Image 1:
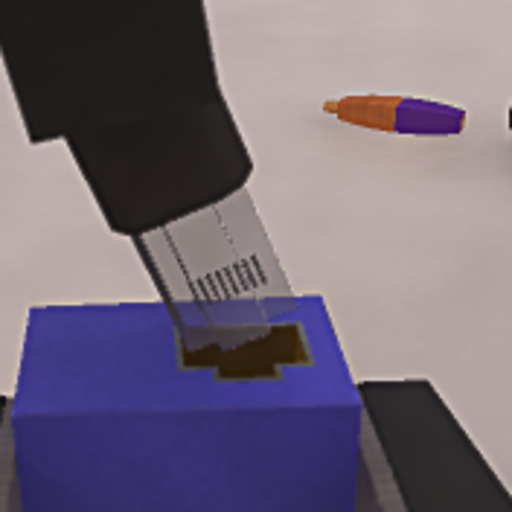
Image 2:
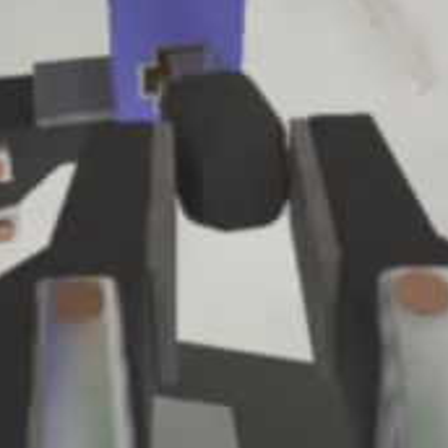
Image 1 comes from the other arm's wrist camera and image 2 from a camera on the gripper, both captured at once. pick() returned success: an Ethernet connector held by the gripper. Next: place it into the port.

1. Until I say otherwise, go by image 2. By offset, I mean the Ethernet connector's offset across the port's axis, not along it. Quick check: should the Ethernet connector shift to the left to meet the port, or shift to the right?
It should shift to the left.
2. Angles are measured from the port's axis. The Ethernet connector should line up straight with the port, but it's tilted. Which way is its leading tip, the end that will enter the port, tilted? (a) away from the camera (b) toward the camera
a
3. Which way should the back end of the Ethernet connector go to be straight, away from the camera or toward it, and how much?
Away from the camera, 22 degrees.
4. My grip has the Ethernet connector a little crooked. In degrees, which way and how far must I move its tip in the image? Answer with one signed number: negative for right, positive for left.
-4°
